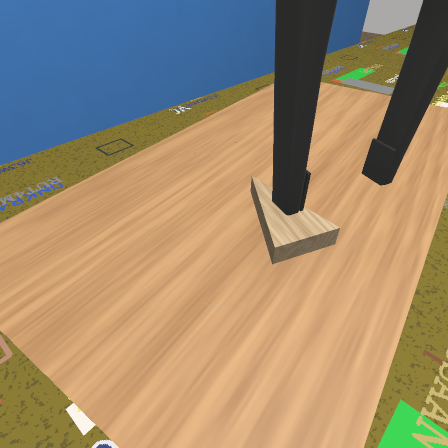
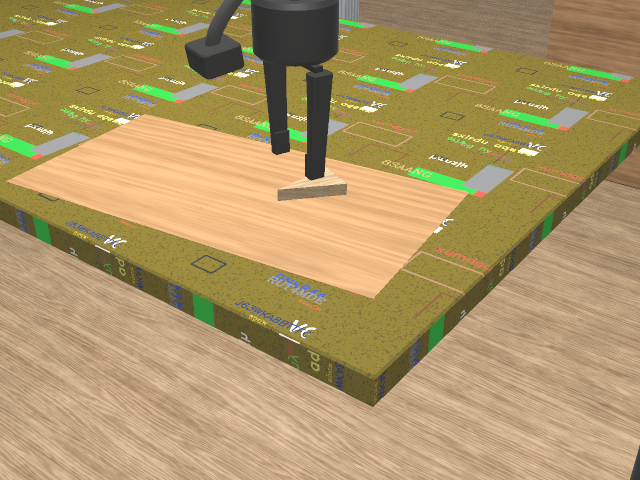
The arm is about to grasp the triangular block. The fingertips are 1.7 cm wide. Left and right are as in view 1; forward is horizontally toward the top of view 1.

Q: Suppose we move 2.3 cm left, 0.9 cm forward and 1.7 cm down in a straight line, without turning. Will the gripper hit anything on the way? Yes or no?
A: Yes
